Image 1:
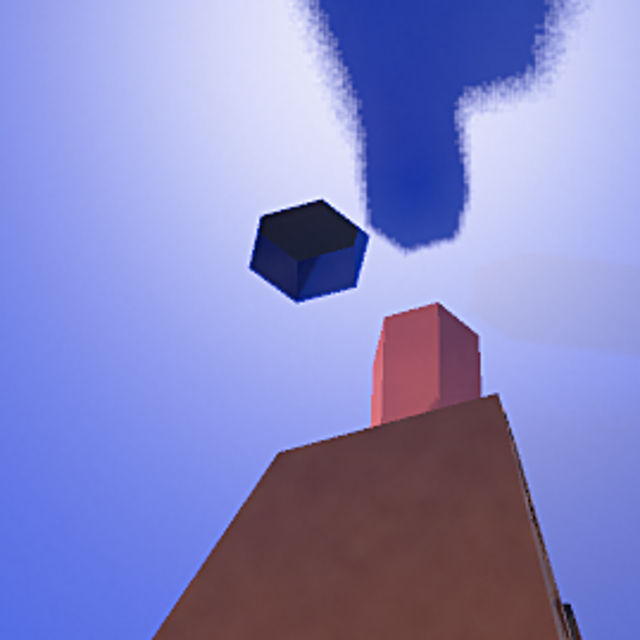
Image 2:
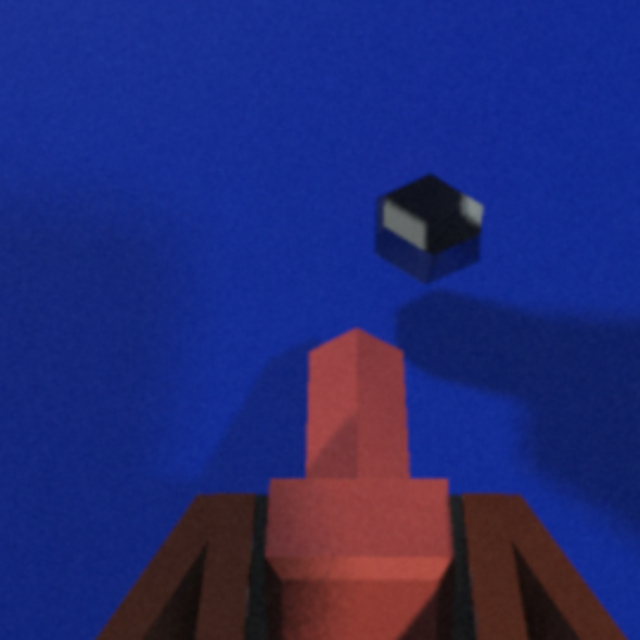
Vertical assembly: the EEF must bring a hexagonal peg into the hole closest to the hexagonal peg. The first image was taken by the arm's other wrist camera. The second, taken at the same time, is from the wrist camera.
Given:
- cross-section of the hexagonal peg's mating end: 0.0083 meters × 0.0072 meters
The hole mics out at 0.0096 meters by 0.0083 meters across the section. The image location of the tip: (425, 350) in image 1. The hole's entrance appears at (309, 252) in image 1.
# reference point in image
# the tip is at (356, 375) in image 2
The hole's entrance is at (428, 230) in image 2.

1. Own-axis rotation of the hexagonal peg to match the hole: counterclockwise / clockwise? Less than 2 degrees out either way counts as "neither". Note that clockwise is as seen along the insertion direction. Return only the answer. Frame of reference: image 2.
neither
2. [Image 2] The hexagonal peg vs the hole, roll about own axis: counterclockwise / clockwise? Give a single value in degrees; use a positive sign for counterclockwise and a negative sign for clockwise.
1
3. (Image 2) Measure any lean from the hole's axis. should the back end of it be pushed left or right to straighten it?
left
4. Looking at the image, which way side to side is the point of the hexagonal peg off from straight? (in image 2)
Left
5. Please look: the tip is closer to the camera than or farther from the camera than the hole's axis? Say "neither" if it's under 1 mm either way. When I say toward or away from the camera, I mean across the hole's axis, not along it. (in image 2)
farther
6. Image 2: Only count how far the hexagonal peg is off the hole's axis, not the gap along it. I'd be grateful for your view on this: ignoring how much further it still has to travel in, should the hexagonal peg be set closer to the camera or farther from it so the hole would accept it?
closer
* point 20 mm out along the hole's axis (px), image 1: (308, 411)
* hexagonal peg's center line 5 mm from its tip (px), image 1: (425, 383)
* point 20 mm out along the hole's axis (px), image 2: (400, 346)
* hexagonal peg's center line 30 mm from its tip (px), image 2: (358, 597)
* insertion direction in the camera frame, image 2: [0.14, -0.54, 0.83]
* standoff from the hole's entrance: 10.6 mm
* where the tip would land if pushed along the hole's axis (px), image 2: (373, 314)
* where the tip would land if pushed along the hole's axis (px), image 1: (420, 269)
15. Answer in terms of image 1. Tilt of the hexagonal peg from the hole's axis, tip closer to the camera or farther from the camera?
farther
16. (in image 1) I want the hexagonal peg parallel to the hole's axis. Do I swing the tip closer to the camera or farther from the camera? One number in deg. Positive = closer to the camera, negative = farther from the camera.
8
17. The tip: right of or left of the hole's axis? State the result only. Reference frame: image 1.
right
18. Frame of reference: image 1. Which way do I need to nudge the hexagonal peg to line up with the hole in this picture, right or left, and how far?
Left, 8.6 mm
